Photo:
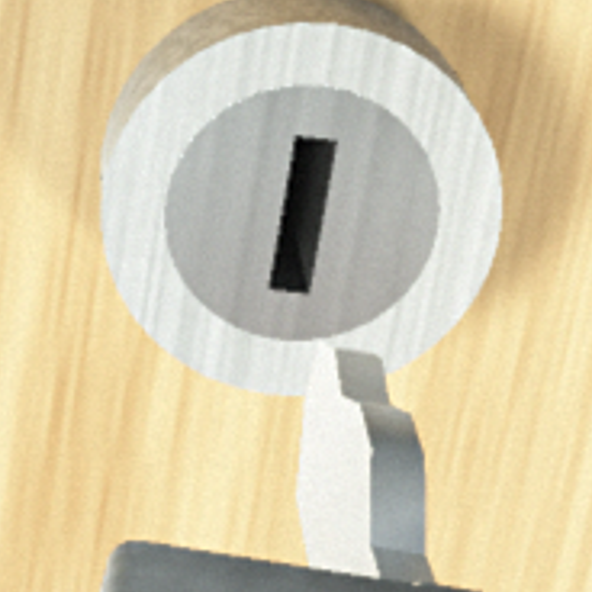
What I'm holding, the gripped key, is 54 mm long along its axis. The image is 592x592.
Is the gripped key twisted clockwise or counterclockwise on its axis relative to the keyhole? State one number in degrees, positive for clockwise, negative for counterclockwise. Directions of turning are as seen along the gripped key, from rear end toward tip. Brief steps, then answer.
Across its tip, its midline runs from [312, 369] to [357, 377]
Matched to the keyhole, that would run from [311, 370] to [358, 375]
So it's rolled about 3° clockwise
Answer: 3
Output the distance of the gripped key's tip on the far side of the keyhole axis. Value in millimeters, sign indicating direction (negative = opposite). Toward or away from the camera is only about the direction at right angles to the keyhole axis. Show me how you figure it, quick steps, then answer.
Tip at [335, 373], keyhole at [302, 215]
Gap along the axis ≈ 21.9 mm
Pushed straight in, it lands at [286, 177]
Its miss has a component of 40.4 px towards the camera
Scale that way ≈ 17.8 px/mm
Offset = 40.4 / 17.8 = 2.3 mm
Answer: -2.3
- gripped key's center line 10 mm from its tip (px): [366, 501]
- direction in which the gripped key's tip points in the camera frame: [-0.04, -0.32, 0.95]
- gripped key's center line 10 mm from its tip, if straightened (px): [366, 501]
